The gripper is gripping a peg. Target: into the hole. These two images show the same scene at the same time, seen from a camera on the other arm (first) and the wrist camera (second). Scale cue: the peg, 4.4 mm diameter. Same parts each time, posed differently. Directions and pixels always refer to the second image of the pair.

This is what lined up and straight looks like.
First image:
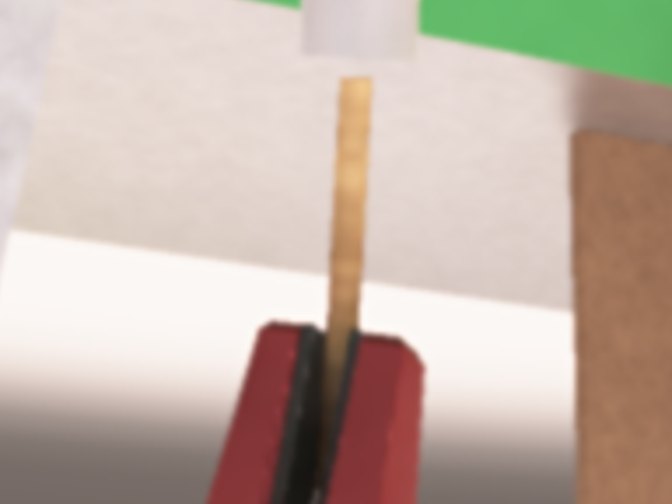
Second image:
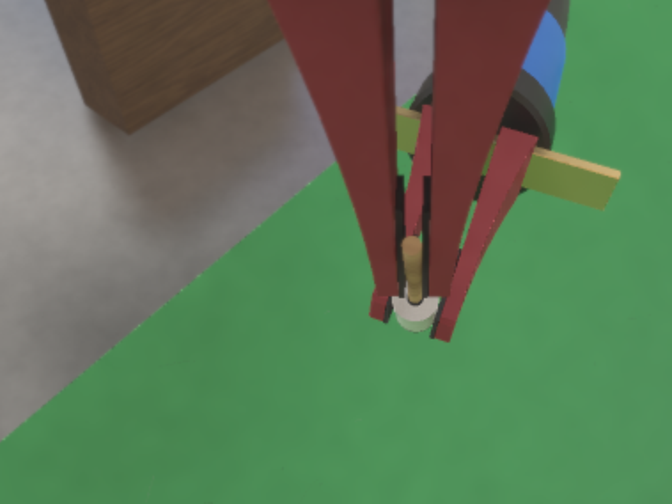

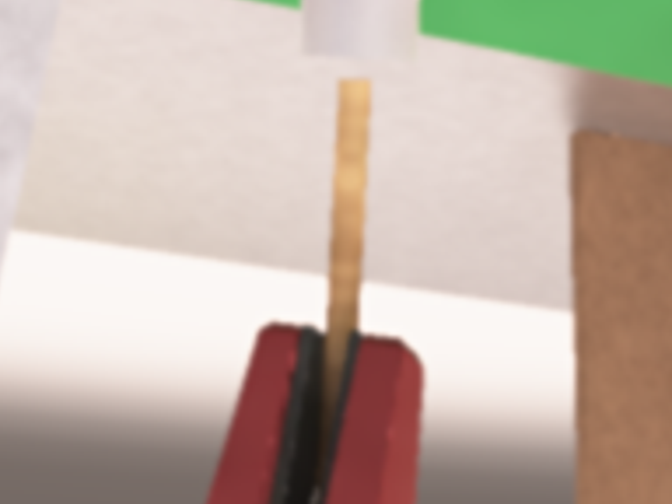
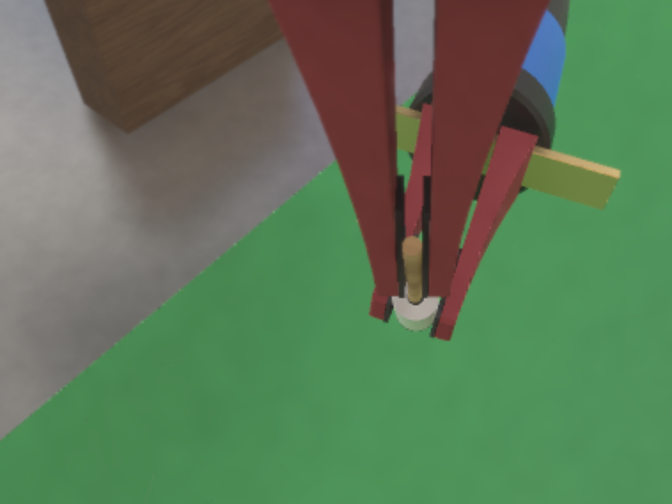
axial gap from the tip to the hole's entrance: 2.9 mm

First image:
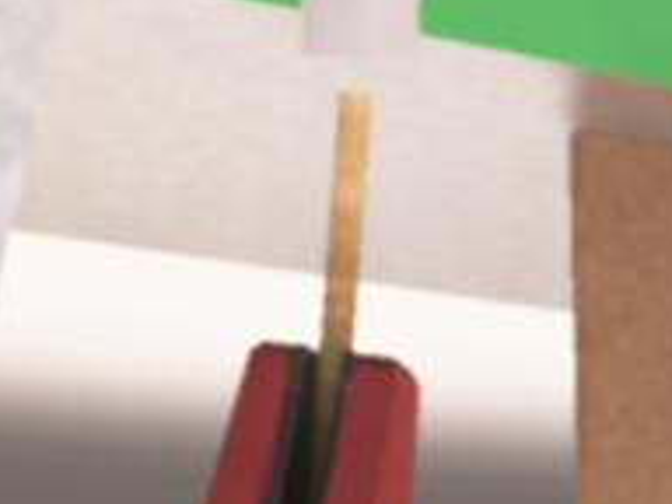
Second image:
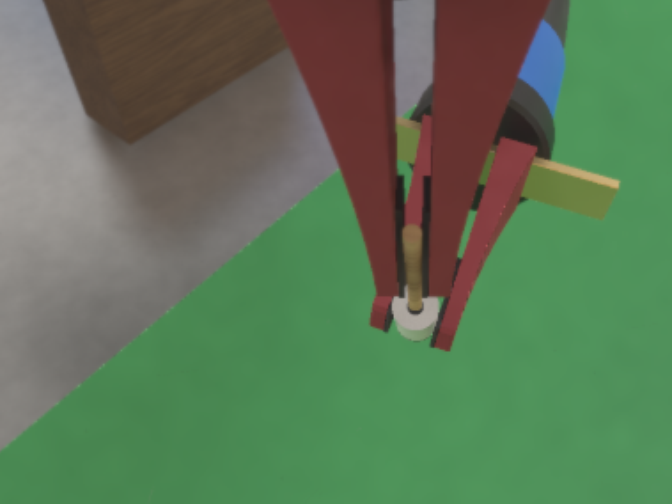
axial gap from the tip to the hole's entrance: 4.6 mm

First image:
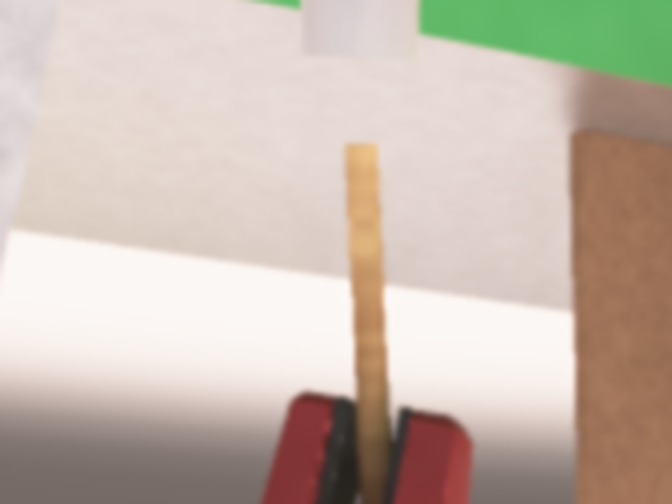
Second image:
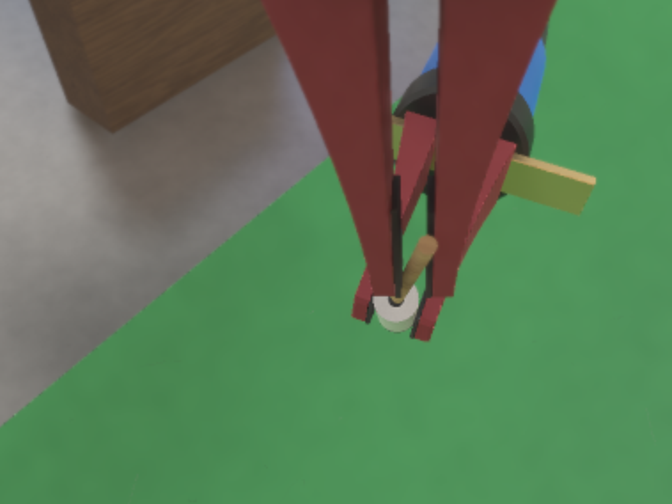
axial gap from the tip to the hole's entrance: 11.2 mm
